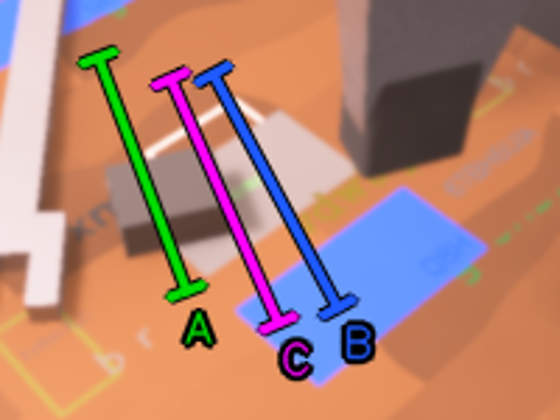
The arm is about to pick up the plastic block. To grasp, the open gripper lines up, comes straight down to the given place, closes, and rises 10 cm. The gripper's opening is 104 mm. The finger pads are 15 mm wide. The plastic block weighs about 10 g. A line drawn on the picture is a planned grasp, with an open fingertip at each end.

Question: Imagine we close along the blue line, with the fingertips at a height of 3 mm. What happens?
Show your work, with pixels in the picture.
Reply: Open fingertips: [213, 74] and [337, 307]
Way in: clear.
Between the pads: nothing. They close 8 mm to the side of it.
Answer: The fingers miss it, and close on air.
